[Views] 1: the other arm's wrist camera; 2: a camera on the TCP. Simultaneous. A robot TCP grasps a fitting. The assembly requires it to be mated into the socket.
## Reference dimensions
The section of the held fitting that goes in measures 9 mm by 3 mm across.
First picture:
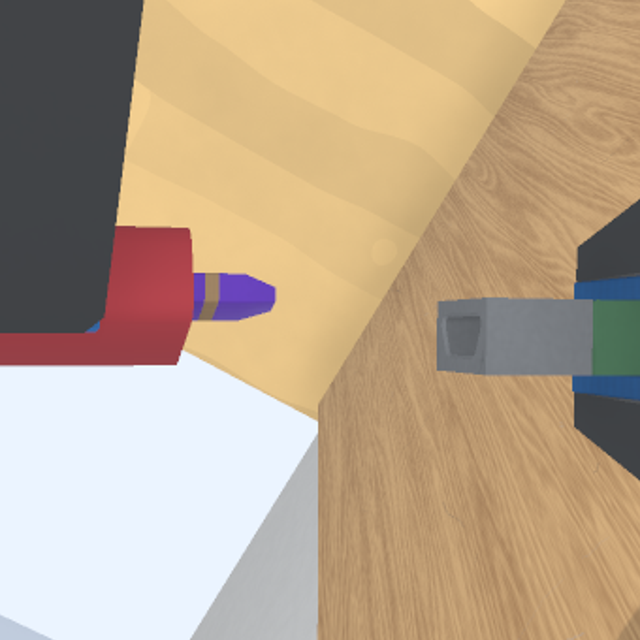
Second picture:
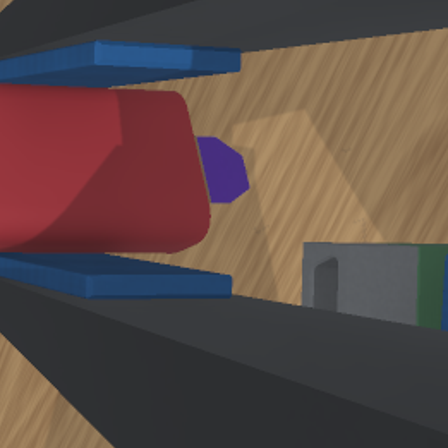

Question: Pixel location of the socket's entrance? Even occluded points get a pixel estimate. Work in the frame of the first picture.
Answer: (460, 336)
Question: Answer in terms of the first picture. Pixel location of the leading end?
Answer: (272, 300)
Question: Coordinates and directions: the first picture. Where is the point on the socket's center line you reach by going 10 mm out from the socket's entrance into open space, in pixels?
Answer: (368, 335)
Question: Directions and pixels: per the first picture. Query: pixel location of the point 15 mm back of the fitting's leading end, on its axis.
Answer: (141, 299)
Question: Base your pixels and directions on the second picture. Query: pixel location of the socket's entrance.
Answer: (323, 293)
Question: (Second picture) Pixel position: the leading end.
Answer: (242, 173)
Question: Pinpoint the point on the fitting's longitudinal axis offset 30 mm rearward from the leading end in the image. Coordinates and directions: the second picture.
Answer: (31, 168)
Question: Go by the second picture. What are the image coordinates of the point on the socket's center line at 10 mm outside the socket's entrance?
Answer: (261, 293)
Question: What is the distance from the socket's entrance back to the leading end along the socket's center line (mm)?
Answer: 16.7 mm
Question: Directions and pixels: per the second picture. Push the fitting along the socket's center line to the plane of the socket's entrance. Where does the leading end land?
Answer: (349, 176)
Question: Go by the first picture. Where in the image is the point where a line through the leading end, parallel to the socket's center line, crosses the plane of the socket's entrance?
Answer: (410, 303)
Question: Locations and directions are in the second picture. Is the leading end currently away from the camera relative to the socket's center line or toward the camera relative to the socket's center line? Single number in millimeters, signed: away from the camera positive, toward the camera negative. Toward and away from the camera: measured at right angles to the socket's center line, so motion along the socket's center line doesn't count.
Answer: -4.6
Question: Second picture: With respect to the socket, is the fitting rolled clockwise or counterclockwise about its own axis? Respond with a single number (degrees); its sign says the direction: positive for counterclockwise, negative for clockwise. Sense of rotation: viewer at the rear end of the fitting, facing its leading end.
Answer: 20
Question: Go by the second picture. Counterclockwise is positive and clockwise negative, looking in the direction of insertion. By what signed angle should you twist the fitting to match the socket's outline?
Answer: -20°
